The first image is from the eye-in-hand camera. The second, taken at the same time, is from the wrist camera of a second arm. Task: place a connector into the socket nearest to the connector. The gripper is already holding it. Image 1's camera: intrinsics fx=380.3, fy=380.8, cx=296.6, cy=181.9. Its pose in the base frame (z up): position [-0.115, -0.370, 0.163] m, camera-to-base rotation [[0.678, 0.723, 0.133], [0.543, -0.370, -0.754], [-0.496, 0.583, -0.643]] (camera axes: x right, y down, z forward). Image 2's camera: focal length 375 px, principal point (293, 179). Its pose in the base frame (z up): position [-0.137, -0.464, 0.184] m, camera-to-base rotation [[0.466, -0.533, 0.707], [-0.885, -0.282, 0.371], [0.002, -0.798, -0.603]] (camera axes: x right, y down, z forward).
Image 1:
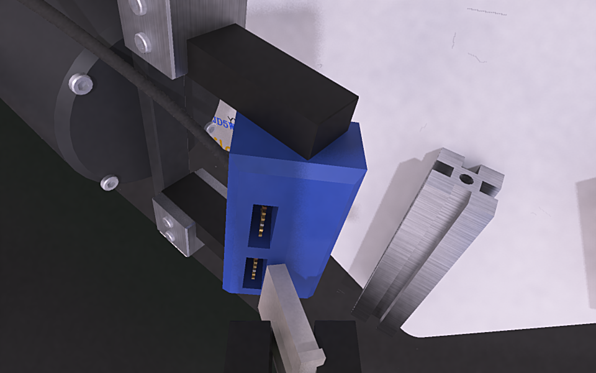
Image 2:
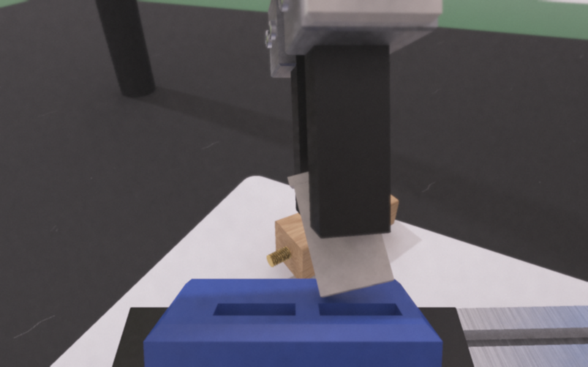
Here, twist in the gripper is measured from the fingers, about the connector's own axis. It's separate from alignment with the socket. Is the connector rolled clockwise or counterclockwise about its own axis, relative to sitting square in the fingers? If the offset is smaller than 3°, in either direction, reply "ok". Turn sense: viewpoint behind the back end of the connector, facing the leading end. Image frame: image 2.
Clockwise

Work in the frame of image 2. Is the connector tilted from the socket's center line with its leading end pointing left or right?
Right

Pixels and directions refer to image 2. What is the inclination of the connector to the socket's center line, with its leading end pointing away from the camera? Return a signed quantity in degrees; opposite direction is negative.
-14

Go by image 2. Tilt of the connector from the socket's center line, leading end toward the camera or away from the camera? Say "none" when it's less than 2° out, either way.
Toward

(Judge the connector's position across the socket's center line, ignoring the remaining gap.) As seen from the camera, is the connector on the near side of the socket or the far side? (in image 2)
far

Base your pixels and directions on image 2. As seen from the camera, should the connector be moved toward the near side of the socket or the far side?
near

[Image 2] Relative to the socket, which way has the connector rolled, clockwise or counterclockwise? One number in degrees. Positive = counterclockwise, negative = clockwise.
-4

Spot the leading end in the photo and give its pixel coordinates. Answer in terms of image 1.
(270, 285)

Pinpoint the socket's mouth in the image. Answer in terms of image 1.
(254, 274)

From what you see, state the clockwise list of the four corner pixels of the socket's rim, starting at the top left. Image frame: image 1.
(246, 257), (267, 259), (261, 289), (242, 288)

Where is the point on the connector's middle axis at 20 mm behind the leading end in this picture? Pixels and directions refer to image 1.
(295, 359)

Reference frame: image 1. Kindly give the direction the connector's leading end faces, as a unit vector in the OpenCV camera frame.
[-0.31, -0.56, 0.77]

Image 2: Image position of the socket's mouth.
(359, 309)

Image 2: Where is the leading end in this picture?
(356, 287)

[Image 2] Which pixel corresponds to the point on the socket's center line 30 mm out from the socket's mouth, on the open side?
(362, 154)

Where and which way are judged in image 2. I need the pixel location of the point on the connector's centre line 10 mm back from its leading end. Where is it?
(344, 239)

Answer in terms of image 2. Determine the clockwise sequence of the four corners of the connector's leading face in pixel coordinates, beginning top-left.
(321, 294), (391, 278), (394, 280), (320, 298)

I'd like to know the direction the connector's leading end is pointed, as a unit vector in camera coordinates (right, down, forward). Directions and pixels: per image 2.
[0.24, 0.96, -0.17]

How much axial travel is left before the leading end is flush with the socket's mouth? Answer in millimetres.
2.5 mm

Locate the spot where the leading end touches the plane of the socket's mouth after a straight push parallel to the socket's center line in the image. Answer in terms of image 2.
(356, 299)

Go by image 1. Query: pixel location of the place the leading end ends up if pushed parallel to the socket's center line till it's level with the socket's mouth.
(271, 276)

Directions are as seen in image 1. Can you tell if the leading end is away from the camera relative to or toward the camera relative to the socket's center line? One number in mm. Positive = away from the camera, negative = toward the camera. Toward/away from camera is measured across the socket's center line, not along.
+0.6

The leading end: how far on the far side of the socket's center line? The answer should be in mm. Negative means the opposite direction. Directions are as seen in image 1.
+0.6
